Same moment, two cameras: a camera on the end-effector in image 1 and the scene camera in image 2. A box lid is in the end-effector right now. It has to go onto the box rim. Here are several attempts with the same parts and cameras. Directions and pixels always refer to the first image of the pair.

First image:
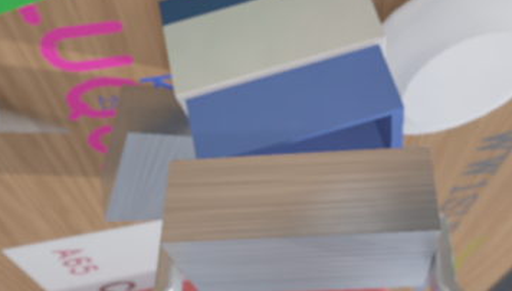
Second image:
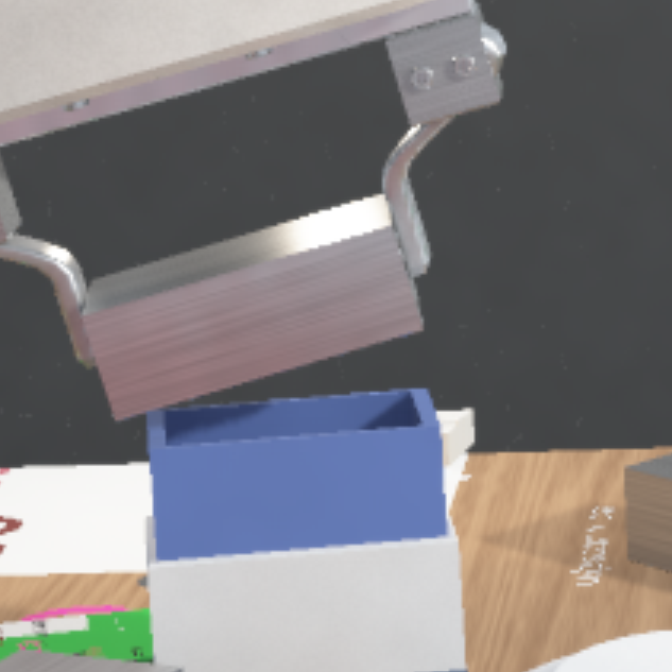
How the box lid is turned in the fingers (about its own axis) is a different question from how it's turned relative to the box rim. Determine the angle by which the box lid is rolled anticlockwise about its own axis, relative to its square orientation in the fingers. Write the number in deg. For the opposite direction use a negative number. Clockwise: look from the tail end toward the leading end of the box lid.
5
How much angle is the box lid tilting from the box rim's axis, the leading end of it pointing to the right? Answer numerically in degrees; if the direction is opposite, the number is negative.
13
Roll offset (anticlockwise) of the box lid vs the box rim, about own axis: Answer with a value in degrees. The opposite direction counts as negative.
-3
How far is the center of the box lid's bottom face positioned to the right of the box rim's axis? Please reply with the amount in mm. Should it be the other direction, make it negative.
-2.8
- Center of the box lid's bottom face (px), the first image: (304, 190)
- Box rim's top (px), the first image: (308, 165)
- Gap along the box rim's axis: 10.4 mm

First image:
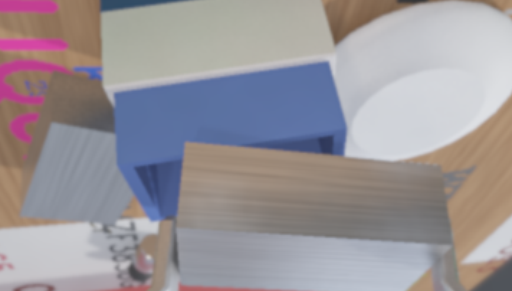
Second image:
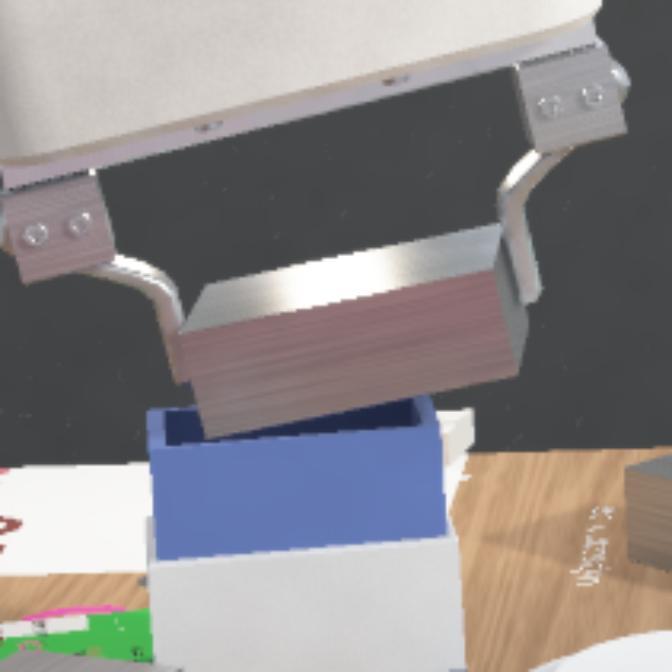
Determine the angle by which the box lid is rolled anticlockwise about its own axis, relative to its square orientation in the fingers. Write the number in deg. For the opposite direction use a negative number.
-10
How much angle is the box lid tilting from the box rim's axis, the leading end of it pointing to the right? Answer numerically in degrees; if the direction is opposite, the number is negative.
10
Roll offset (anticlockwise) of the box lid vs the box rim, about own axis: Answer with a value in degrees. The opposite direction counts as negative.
-10
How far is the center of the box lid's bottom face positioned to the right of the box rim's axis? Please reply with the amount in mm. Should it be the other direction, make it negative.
15.2
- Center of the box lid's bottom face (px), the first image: (305, 190)
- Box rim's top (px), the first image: (241, 179)
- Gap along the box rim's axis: 5.9 mm
